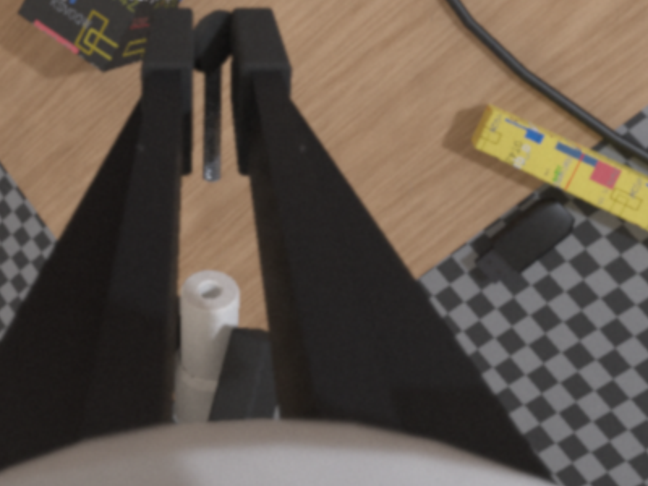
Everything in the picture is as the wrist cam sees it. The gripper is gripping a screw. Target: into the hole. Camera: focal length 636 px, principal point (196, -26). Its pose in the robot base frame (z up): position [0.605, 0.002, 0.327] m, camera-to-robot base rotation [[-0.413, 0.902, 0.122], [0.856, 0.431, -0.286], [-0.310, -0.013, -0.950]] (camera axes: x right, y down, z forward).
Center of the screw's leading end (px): (211, 177)
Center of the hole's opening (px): (209, 289)
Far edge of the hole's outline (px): (210, 281)
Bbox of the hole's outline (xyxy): [199, 281, 220, 297]
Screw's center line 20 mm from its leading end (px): (212, 88)
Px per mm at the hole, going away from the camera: 3.3
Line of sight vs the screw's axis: 60°
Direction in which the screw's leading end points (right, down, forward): [-0.01, 0.98, 0.22]
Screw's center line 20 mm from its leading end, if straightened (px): (212, 90)
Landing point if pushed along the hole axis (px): (210, 294)
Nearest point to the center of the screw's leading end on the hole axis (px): (211, 174)
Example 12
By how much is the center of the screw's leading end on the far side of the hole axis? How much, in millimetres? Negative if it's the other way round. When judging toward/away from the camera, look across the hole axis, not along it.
-1.3
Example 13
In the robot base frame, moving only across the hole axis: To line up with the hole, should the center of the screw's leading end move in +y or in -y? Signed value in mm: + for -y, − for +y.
0.5
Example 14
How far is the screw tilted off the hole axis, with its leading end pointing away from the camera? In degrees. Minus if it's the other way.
-2
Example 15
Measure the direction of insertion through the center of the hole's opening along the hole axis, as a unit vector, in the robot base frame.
[0.91, 0.34, -0.25]
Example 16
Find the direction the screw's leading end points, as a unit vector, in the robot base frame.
[0.91, 0.35, -0.22]
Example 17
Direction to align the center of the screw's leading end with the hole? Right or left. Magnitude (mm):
0.1 mm left
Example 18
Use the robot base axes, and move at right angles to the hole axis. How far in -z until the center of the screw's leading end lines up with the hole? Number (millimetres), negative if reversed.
1.2
